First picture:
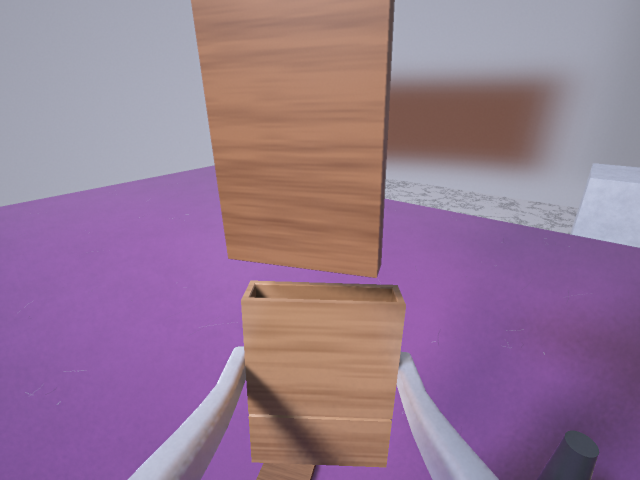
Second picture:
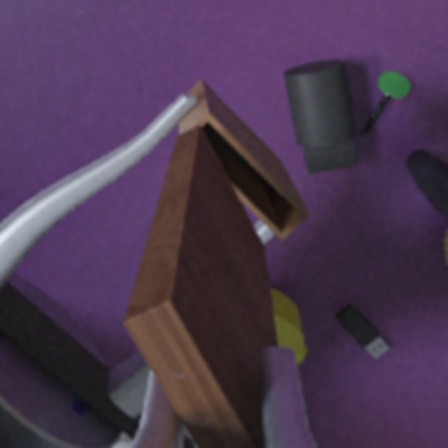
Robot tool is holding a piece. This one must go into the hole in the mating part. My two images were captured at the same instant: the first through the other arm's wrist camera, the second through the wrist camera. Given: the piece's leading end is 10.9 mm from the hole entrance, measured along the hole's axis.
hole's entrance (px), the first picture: [323, 292]
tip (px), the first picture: [302, 262]
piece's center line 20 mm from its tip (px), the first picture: [298, 180]
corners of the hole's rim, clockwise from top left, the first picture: [255, 283], [392, 287], [397, 301], [249, 297]
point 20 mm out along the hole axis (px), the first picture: [325, 220]
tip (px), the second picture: [221, 191]
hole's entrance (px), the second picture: [246, 178]
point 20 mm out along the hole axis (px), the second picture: [254, 203]
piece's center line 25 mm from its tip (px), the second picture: [220, 227]
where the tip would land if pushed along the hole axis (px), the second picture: [219, 178]
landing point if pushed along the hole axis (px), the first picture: [302, 301]
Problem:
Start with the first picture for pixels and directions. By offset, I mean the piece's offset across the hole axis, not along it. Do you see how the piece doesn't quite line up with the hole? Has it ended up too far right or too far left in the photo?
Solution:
It's ended up too far left.
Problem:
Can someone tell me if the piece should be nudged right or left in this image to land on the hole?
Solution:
It should be nudged right.
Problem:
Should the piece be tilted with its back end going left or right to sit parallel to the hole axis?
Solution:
right
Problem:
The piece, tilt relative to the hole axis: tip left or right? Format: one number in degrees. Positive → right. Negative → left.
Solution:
3
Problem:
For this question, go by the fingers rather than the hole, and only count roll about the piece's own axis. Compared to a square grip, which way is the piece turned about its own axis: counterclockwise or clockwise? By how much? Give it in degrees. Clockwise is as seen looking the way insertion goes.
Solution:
27° counterclockwise
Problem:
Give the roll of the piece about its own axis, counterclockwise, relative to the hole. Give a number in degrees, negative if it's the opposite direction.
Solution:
-17
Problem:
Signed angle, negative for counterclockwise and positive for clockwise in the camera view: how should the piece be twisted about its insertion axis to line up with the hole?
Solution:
-17°
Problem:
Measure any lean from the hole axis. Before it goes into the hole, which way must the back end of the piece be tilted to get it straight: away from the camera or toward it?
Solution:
The back end must be tilted 3° away from the camera.
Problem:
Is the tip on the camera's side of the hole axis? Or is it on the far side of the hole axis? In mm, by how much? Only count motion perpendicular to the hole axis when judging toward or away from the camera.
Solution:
5.2 mm to the camera's side
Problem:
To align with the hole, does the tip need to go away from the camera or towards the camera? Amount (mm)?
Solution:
5.2 mm away
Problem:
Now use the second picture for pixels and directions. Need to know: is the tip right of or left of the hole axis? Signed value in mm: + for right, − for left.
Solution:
-7.3
